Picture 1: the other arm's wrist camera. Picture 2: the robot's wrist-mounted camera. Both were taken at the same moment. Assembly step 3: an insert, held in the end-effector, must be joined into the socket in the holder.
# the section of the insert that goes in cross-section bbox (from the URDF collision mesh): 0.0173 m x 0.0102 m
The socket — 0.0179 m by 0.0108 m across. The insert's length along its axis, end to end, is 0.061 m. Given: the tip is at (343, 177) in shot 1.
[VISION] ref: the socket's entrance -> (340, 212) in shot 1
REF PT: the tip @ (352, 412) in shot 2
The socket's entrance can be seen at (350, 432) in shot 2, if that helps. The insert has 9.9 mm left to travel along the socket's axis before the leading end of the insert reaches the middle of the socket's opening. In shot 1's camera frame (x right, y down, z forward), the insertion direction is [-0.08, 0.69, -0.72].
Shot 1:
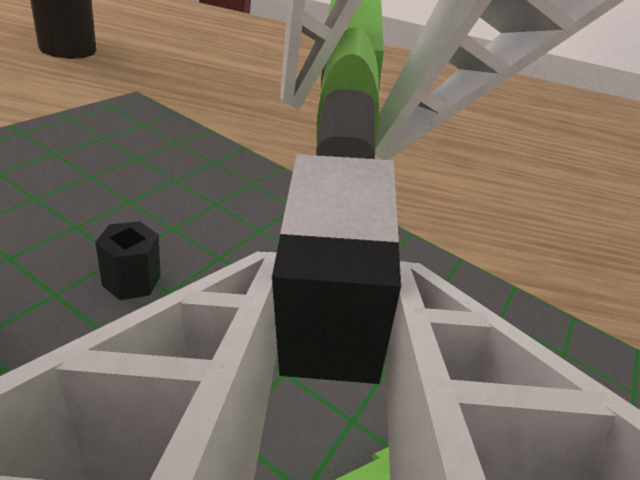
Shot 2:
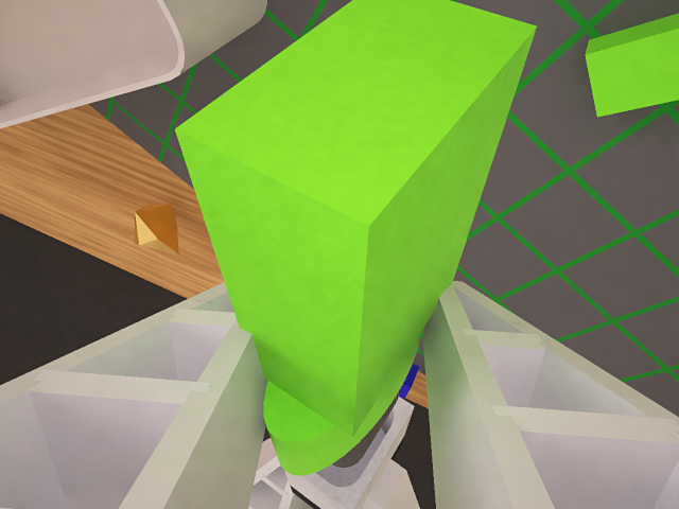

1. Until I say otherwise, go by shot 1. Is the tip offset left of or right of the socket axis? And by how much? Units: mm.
0 mm
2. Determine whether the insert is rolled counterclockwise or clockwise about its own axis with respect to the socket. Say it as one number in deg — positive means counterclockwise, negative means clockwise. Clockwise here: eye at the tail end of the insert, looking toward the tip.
0
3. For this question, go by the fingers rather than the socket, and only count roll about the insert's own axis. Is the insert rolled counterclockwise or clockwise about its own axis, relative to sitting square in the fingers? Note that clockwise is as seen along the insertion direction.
Clockwise
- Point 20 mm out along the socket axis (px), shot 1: (345, 145)
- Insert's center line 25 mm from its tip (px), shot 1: (348, 108)
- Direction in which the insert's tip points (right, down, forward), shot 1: [-0.08, 0.69, -0.72]
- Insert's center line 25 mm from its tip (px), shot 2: (357, 340)
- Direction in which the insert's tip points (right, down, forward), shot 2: [0.00, 0.61, 0.79]
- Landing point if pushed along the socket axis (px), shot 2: (351, 432)
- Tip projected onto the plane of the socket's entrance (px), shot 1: (341, 213)
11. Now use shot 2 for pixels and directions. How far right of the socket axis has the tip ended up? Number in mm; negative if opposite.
0
